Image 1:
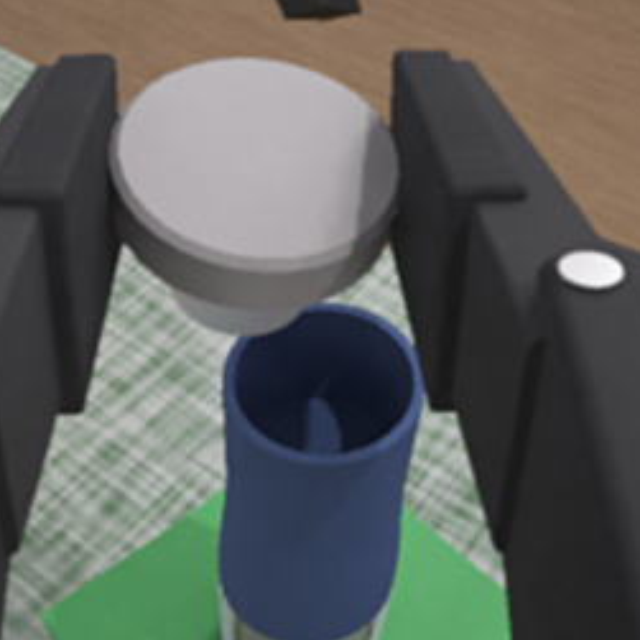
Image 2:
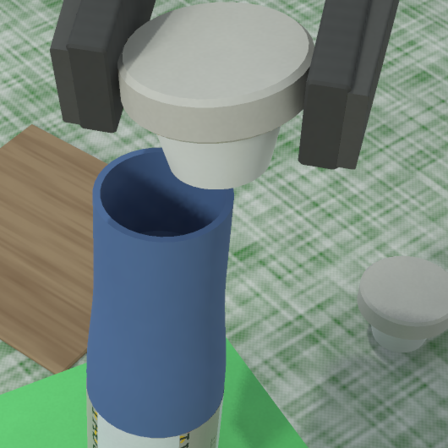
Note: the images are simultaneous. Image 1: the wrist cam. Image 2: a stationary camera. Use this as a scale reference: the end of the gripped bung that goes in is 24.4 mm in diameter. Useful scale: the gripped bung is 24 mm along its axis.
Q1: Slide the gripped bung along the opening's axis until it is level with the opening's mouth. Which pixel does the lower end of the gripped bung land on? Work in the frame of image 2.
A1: (214, 220)

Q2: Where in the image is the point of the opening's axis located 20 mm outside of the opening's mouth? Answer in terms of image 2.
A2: (166, 114)

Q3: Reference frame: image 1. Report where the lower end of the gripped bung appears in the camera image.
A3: (239, 277)

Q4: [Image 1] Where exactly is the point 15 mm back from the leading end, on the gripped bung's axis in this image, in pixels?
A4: (251, 199)

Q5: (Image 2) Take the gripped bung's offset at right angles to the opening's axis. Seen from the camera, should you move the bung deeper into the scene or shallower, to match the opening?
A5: Deeper

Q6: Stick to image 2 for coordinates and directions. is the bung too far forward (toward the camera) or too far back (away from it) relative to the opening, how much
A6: too far forward, 7.1 mm

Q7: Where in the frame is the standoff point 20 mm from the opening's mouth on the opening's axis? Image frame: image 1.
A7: (331, 283)

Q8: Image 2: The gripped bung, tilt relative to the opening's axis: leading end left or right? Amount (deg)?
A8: 6 degrees right

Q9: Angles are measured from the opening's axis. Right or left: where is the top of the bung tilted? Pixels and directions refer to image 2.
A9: left

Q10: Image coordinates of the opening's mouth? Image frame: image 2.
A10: (163, 193)

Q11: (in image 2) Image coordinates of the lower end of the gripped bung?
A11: (219, 159)

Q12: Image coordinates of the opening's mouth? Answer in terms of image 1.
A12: (324, 378)

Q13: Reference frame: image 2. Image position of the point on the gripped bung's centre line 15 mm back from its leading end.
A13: (216, 90)

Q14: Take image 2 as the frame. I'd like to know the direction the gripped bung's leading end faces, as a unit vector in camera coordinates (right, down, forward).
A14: [0.13, 0.74, 0.66]

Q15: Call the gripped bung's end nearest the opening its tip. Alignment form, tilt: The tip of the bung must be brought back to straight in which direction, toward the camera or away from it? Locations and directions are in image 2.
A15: The tip must be brought back 5° away from the camera.

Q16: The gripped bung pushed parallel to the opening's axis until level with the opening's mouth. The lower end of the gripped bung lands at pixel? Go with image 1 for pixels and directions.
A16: (240, 350)
